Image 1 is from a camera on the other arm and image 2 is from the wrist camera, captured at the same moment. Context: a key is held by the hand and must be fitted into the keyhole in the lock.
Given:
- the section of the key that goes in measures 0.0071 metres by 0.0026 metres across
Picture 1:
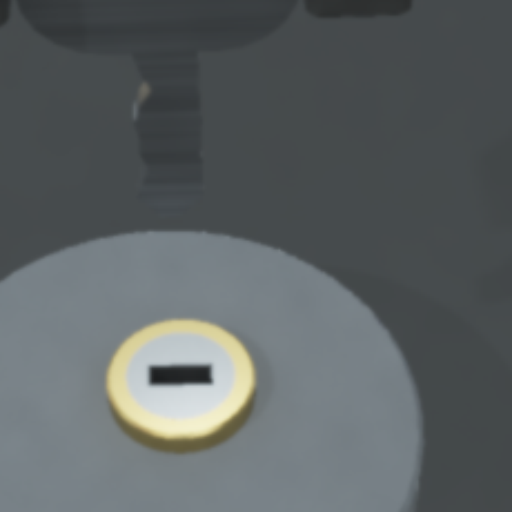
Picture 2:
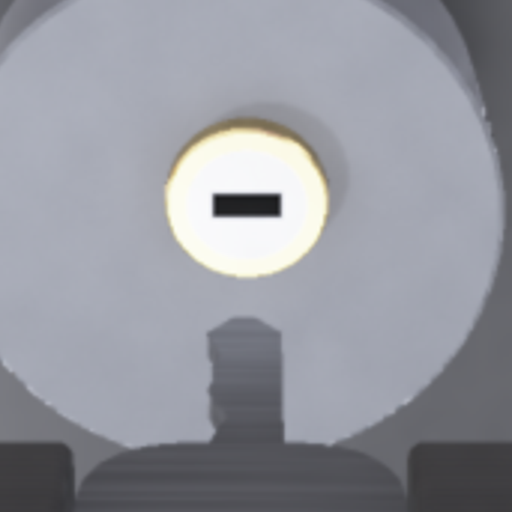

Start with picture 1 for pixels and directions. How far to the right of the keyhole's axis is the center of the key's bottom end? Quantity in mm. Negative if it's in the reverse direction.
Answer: 0.0
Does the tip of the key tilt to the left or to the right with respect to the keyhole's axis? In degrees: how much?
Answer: 0 deg
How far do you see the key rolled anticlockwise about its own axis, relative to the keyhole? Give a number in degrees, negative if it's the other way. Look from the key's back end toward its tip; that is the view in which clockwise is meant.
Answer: 0
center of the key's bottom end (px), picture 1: [170, 207]
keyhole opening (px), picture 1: [180, 375]
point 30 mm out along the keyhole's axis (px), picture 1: [169, 201]
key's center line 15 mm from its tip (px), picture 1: [164, 103]
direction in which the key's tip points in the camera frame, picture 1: [0.04, 0.64, 0.76]
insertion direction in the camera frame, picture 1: [0.05, 0.64, 0.76]
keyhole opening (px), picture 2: [246, 205]
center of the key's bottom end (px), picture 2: [244, 329]
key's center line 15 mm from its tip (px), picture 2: [242, 410]
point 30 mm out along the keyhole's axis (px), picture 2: [243, 338]
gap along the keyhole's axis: 28.8 mm
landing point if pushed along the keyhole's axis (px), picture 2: [246, 202]
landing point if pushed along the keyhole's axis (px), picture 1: [180, 373]
